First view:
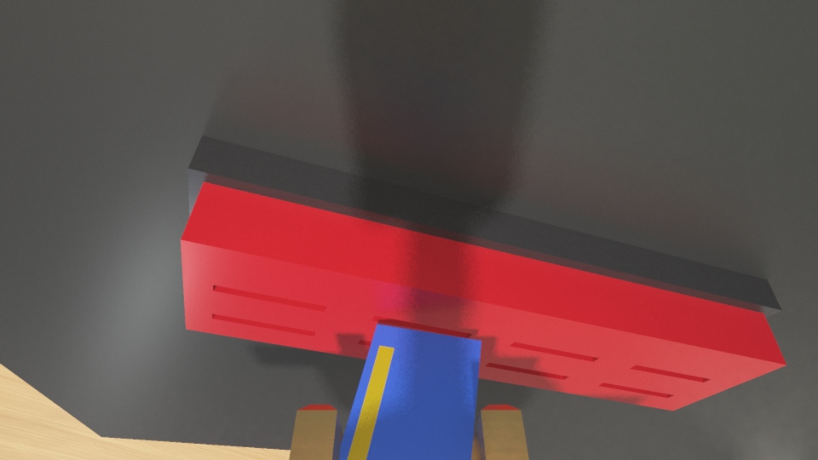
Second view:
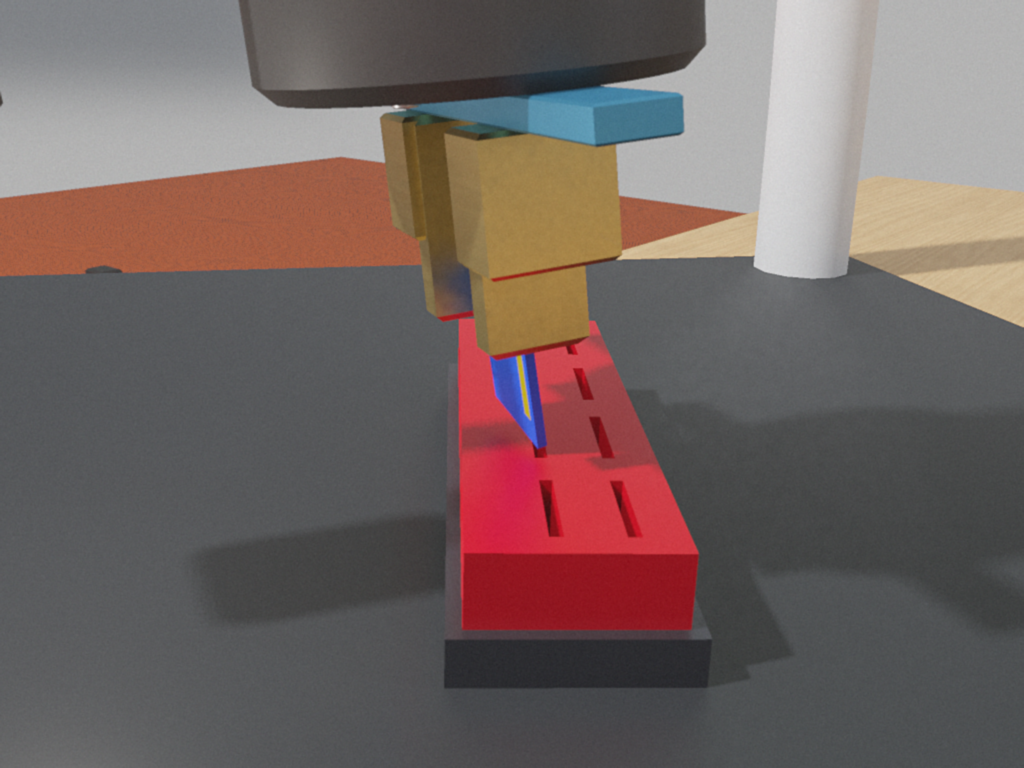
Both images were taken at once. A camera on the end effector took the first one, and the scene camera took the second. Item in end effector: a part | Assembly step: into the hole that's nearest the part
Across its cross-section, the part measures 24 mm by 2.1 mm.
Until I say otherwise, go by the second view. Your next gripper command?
Tilt the part's tail end 9° to the right and 13° further from the camera, pivoting on its leading end. Turn it 19° clockwise, as seen from its tail end. Shift the part 3.7 mm to the right. Then slide it straight in.

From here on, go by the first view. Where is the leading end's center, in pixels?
[428, 334]

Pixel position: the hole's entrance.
[422, 327]

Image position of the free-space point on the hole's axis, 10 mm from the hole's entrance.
[421, 367]

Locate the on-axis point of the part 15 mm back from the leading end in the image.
[417, 391]

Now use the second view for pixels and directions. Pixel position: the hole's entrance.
[537, 435]

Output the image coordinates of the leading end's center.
[520, 420]

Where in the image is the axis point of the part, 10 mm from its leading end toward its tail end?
[514, 381]

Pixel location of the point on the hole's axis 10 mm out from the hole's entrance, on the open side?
[538, 392]

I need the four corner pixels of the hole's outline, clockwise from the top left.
[527, 415], [539, 416], [547, 457], [534, 457]

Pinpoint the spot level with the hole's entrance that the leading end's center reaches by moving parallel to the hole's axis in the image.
[520, 435]

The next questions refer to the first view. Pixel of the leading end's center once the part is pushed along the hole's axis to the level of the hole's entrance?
[428, 320]
